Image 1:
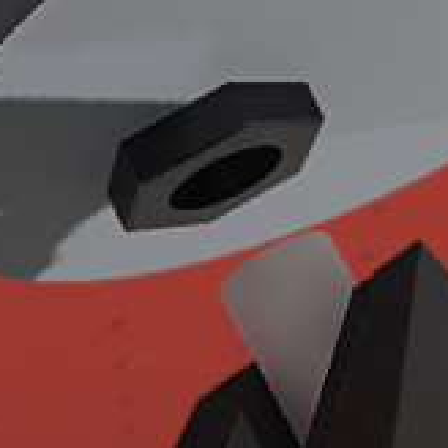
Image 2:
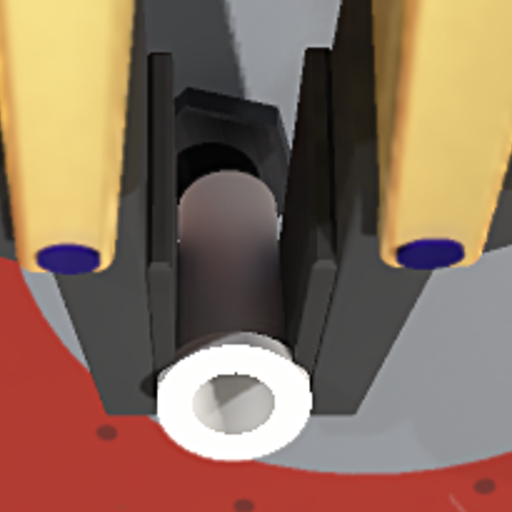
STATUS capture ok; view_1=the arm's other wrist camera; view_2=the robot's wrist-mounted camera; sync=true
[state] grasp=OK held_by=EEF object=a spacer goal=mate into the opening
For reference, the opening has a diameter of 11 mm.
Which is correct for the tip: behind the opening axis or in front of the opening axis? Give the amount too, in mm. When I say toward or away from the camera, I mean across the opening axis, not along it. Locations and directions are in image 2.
3.6 mm in front
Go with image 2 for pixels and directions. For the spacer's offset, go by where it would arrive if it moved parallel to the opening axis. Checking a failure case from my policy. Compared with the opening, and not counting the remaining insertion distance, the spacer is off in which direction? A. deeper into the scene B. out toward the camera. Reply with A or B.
B
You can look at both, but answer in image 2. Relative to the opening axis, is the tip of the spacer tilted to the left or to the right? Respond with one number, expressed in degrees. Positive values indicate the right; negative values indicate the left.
-3
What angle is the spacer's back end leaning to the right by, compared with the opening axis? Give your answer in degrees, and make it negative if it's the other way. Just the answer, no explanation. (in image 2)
+3
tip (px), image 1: (275, 265)
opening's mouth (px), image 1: (226, 178)
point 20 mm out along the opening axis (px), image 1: (323, 374)
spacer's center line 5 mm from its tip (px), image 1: (302, 314)
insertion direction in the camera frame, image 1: [-0.49, -0.82, 0.31]
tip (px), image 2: (226, 211)
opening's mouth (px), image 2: (211, 183)
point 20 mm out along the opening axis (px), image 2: (204, 292)
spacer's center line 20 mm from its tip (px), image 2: (230, 330)
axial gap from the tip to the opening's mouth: 10.5 mm
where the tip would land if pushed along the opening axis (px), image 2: (229, 157)
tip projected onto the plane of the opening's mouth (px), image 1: (224, 162)
